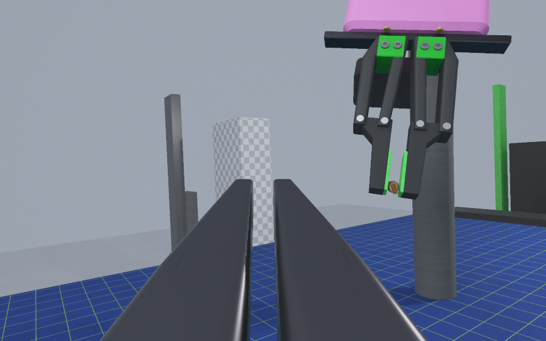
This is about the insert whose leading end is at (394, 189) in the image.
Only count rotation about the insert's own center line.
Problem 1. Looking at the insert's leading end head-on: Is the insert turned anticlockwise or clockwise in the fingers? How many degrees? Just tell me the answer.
anticlockwise, 19°
